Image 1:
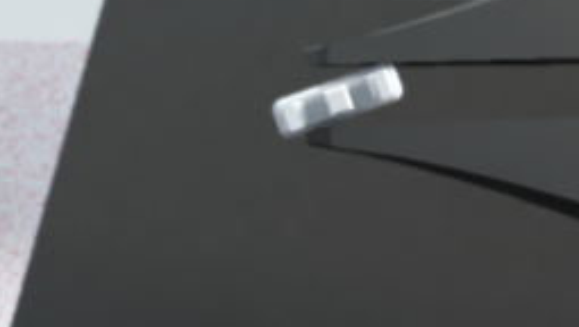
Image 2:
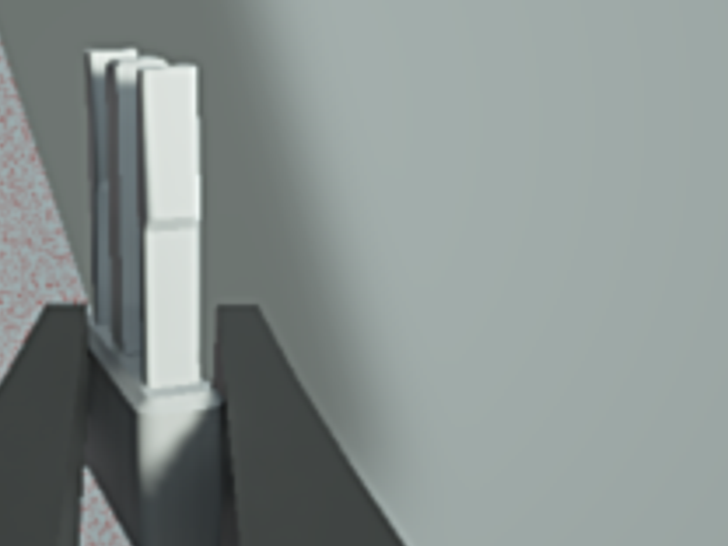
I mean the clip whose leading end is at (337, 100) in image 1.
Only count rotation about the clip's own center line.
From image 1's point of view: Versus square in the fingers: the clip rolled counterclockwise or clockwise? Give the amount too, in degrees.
Counterclockwise, 17 deg
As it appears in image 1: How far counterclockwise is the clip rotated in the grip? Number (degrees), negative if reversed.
+17
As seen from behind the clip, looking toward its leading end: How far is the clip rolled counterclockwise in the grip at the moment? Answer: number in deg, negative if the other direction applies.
-17
